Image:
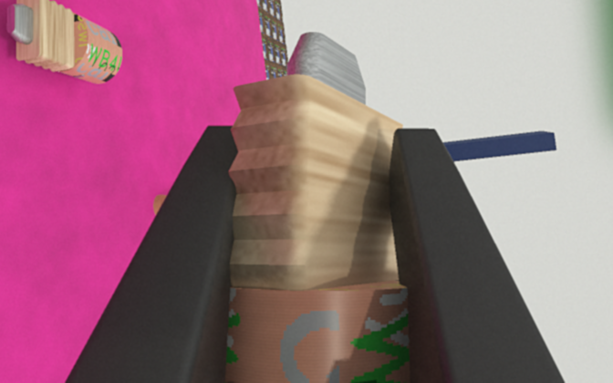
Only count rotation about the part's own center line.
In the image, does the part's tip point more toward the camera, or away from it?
away

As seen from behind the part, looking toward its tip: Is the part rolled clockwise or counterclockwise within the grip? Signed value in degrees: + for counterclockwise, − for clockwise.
32
